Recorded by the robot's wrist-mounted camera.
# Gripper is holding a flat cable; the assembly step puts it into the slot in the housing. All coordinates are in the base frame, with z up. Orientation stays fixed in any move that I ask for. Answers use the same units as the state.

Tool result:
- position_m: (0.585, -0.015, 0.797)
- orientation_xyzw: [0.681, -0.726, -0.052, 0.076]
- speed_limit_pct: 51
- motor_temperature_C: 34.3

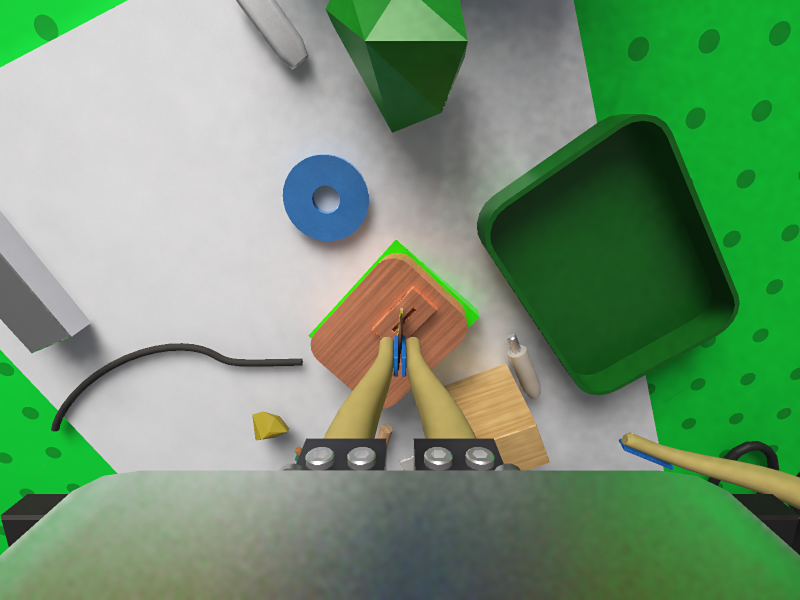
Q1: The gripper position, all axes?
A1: (0.585, -0.015, 0.797)
